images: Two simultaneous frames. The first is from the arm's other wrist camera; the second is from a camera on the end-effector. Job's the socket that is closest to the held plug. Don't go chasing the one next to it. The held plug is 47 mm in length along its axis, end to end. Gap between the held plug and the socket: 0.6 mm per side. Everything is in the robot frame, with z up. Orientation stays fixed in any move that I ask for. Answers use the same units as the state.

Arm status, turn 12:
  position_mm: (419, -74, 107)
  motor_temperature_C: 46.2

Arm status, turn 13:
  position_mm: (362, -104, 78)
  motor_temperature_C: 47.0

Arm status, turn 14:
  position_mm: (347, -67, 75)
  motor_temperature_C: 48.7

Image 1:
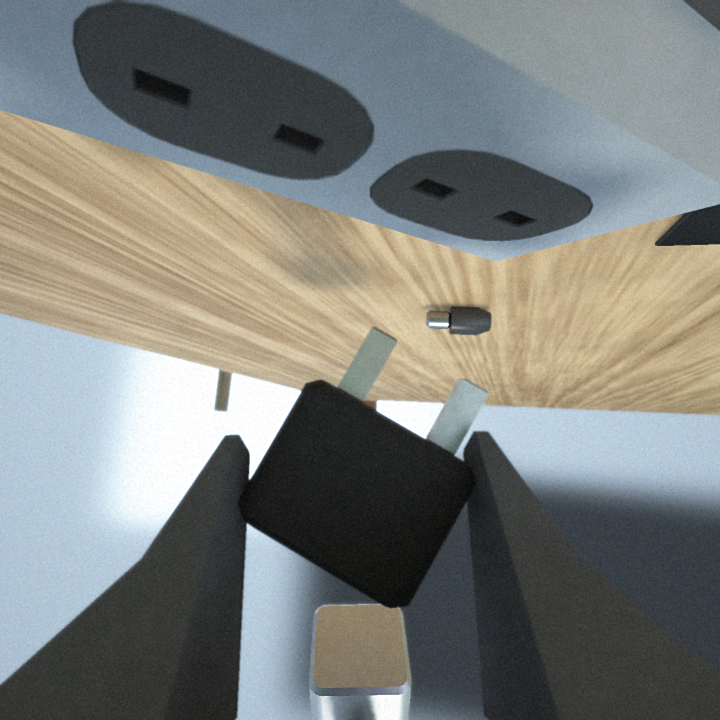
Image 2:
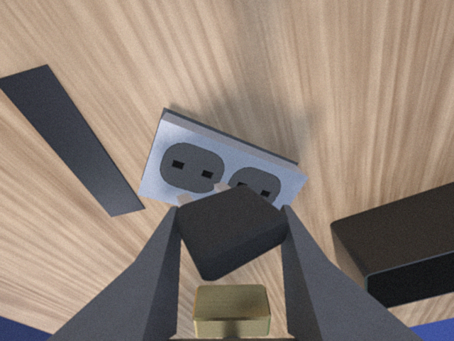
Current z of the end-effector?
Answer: 75 mm

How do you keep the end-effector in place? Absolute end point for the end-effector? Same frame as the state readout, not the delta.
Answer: (347, -67, 75)

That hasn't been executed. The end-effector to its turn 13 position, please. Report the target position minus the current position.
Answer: (15, -37, 3)

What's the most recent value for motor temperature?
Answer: 48.7 C
